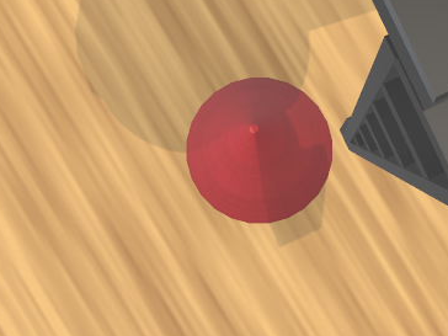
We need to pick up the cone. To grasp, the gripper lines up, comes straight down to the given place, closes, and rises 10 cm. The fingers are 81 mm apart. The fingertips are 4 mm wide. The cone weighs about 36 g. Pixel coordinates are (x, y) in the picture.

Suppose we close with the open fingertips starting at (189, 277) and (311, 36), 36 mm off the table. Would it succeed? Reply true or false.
true
